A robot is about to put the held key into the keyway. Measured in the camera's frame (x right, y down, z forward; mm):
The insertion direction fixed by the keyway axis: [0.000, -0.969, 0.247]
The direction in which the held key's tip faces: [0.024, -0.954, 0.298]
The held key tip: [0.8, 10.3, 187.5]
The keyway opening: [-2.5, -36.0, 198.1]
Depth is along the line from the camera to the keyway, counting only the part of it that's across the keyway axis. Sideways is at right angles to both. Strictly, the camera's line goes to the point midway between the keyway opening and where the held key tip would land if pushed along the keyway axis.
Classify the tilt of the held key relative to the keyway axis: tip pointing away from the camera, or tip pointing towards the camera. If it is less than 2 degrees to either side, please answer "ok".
away
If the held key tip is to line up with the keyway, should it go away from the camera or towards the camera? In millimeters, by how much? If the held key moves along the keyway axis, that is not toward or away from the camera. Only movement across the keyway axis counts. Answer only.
towards, 1.1 mm
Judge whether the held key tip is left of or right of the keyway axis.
right
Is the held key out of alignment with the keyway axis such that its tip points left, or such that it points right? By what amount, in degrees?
right, 1 degree
